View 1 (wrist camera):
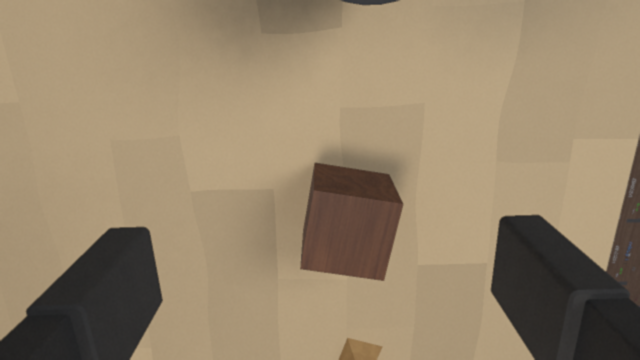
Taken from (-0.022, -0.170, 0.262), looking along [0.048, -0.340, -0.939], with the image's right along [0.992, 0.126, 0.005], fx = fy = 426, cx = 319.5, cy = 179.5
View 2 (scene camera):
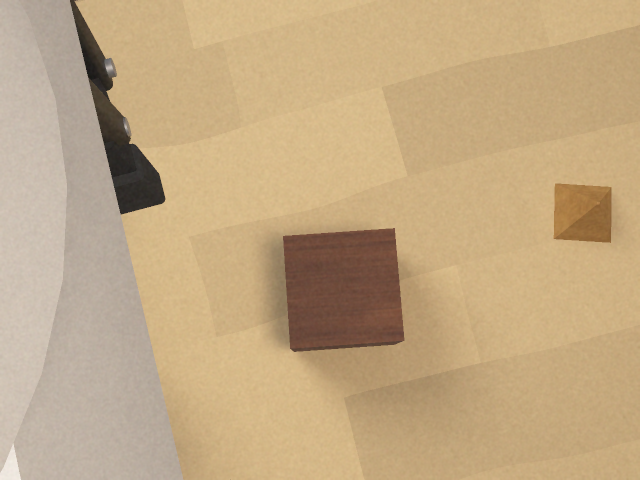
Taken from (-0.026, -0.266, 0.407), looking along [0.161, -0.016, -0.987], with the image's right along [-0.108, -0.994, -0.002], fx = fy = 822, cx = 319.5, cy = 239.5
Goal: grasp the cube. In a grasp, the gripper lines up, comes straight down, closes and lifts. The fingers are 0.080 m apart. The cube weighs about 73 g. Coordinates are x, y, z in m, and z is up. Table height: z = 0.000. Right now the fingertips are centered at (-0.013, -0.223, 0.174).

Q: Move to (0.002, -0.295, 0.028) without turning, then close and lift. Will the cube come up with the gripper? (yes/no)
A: yes

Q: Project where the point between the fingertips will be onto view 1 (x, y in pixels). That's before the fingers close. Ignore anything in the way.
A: (330, 243)

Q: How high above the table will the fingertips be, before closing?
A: 0.028 m

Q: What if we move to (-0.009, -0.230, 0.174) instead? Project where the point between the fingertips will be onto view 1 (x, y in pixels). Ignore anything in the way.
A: (339, 289)

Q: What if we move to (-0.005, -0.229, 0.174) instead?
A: (356, 286)

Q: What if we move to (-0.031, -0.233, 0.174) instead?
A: (247, 288)

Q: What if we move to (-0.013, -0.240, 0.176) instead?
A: (316, 325)
